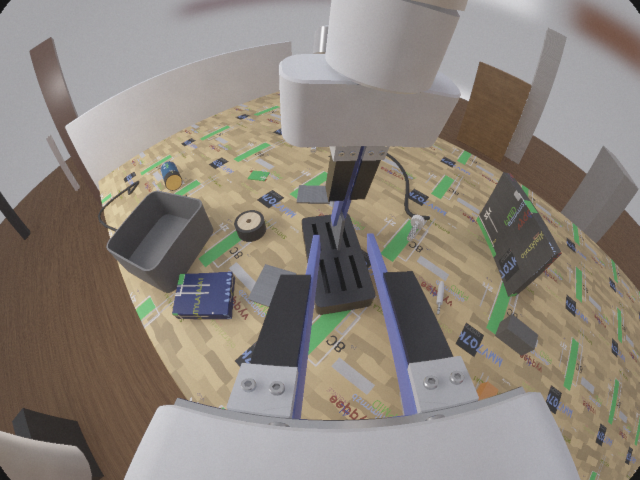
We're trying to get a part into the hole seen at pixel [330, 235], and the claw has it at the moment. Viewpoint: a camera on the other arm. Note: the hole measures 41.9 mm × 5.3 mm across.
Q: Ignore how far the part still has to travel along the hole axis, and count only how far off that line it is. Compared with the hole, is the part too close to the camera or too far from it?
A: Too close

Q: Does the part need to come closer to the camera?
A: No.

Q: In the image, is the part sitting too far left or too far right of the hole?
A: Right

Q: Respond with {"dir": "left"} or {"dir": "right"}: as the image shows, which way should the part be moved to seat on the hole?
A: {"dir": "left"}
